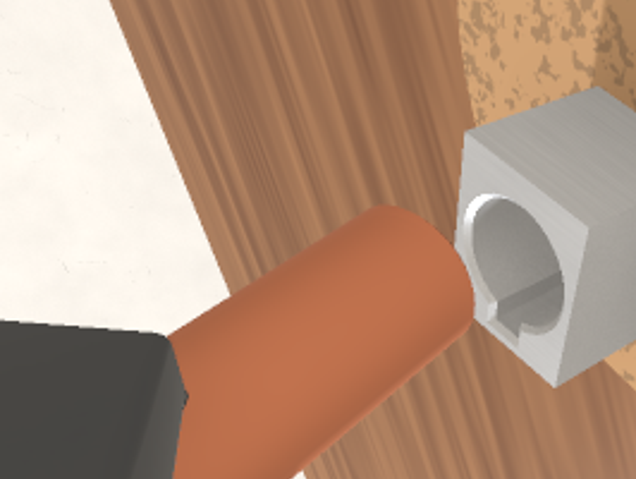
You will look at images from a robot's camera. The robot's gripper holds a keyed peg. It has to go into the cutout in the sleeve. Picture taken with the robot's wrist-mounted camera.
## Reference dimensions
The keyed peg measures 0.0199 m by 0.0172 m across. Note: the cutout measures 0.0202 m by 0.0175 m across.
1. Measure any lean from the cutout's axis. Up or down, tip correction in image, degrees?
Down 10°
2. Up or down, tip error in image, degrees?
Up 10°
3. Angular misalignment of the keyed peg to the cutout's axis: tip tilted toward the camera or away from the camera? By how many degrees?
away, 8°
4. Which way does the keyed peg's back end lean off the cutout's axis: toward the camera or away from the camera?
toward
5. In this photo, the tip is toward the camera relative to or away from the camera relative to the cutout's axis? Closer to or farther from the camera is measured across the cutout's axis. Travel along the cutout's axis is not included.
toward
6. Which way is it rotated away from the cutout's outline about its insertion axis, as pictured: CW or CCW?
CCW
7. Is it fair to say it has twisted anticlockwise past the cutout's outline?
Yes
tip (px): [418, 271]
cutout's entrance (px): [512, 266]
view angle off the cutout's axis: 56°
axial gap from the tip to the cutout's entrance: 14.9 mm
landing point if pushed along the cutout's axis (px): [516, 228]
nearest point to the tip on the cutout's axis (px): [417, 310]
